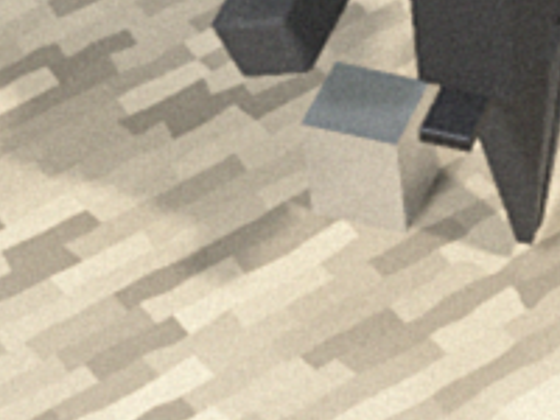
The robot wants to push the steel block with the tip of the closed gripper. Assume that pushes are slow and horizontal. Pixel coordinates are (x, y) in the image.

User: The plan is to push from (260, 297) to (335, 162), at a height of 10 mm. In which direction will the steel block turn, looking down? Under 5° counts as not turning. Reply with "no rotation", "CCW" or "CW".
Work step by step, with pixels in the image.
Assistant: In the image, it goes mostly up.
The center of mass is at (370, 147). Projected to the push's height, it's at (373, 170).
The push's line passes left of the center of mass.
Pushing up, left of the center of mass, turns it clockwise.
Answer: CW
